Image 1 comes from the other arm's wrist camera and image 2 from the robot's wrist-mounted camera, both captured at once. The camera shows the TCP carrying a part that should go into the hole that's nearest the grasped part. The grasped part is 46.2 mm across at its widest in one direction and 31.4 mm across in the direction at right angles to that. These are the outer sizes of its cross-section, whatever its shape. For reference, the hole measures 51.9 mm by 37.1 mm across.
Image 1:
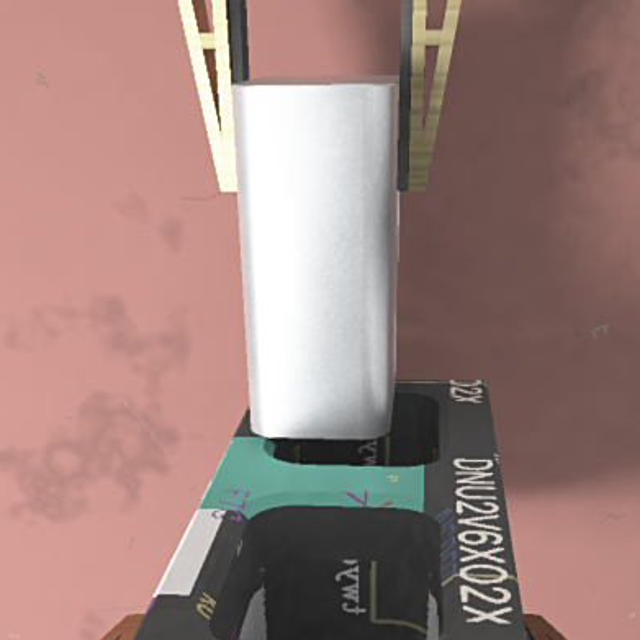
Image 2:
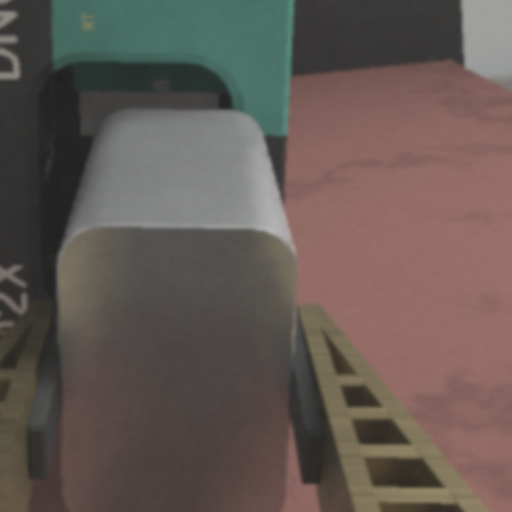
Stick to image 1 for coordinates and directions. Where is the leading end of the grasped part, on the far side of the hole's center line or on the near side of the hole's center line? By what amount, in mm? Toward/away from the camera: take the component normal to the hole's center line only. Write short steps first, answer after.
Image 1: leading end at (327, 404), hole at (361, 419)
Image 2: leading end at (177, 228), hole at (134, 198)
Let g be the gap along the axis, d the offset away from image 1's camera, and s the offset to the right in image 1
s ≈ -7.9 mm
In image 1 it looks 3.7 mm out along the axis: 0.94 g + 0.35 d + 0.01 s = 3.7
In image 2 it looks 4.4 mm out along the axis: 0.29 g + 0.93 d + 0.2 s = 4.4
Solving: g = 1.8 mm, d = 5.9 mm
Answer: 5.9 mm to the far side
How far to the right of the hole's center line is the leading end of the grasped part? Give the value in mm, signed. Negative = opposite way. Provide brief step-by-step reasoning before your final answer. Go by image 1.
Leading end at (327, 404), hole at (361, 419)
Gap along the axis ≈ 1.8 mm
Pushed straight in, it lands at (327, 411)
Its miss has a component of 33.2 px left
Scale that way ≈ 4.18 px/mm
Offset = 33.2 / 4.18 = 7.9 mm
Answer: -7.9
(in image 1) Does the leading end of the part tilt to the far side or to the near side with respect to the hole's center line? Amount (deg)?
0°
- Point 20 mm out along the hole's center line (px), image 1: (361, 334)
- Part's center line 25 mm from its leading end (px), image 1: (325, 298)
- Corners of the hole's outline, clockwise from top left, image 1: (296, 383), (439, 385), (440, 464), (266, 460)
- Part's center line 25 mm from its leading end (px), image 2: (177, 273)
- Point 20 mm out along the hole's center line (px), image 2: (129, 231)
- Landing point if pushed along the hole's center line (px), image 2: (177, 225)
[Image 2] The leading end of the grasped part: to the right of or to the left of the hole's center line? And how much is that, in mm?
8.7 mm right
